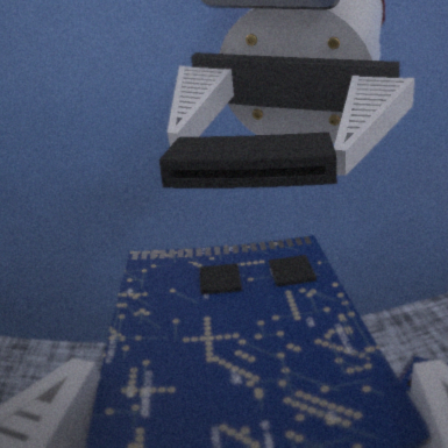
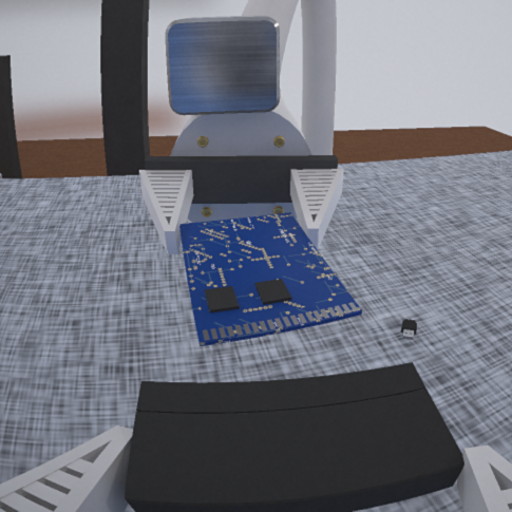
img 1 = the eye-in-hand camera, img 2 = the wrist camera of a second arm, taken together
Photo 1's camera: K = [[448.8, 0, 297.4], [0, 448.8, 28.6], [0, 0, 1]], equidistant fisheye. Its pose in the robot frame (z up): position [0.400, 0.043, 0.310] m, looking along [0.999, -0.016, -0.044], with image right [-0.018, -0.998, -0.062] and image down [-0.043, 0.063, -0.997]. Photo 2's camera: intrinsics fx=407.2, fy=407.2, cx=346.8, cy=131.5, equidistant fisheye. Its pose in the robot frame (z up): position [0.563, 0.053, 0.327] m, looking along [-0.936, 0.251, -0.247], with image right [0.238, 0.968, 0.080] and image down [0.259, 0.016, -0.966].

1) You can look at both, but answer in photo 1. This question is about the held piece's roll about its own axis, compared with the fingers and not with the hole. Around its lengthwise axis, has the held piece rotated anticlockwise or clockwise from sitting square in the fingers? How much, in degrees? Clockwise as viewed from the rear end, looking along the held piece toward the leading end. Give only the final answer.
0 deg
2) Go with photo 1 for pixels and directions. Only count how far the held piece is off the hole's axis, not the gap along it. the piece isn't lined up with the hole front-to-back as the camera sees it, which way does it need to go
forward, toward the camera
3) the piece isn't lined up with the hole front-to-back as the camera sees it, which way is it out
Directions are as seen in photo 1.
back, away from the camera
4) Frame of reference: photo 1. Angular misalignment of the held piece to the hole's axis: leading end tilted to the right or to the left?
Left
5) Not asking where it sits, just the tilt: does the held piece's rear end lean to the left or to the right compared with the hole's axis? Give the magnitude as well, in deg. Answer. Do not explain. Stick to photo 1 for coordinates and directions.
Right, 10 deg
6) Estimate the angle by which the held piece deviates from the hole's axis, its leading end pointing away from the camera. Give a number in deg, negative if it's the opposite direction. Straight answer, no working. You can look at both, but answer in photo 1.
4
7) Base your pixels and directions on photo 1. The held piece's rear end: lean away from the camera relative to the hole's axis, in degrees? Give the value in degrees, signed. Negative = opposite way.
-4
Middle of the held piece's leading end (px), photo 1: (222, 248)
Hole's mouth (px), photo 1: (246, 174)
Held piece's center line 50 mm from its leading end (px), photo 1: (249, 422)
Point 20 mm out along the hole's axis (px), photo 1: (239, 204)
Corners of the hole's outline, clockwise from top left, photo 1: (170, 170), (325, 166), (325, 174), (171, 178)
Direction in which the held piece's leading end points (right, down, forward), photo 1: [-0.21, -0.03, 0.98]
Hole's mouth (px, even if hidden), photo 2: (280, 392)
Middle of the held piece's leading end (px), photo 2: (284, 330)
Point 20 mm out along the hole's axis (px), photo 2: (270, 322)
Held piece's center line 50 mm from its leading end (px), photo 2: (241, 233)
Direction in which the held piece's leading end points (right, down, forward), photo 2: [0.42, 0.26, -0.87]
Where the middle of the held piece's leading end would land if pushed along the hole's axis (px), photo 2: (301, 415)
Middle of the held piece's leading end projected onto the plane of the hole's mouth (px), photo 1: (235, 201)
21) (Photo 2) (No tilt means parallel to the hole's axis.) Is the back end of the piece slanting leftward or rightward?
It slants leftward.
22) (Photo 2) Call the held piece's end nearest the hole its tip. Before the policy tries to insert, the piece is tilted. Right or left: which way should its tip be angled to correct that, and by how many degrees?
Left, 11 degrees
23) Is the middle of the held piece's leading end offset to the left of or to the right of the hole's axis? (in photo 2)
Right
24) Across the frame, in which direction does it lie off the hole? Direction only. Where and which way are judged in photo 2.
right
